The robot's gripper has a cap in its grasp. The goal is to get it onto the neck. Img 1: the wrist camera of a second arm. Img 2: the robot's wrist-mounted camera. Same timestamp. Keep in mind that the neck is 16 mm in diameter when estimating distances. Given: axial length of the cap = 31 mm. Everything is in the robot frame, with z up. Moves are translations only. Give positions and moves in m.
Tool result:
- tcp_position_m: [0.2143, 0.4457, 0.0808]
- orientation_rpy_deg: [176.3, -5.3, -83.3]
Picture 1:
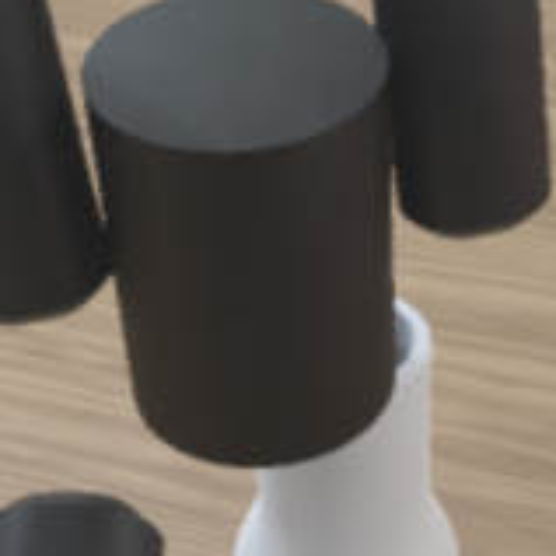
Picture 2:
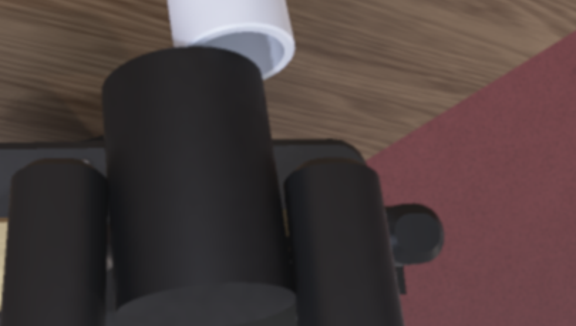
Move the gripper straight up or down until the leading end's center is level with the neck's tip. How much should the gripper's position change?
[0.0000, 0.0000, -0.0007]
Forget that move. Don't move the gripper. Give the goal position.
[0.2143, 0.4457, 0.0808]
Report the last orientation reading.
[176.3, -5.3, -83.3]
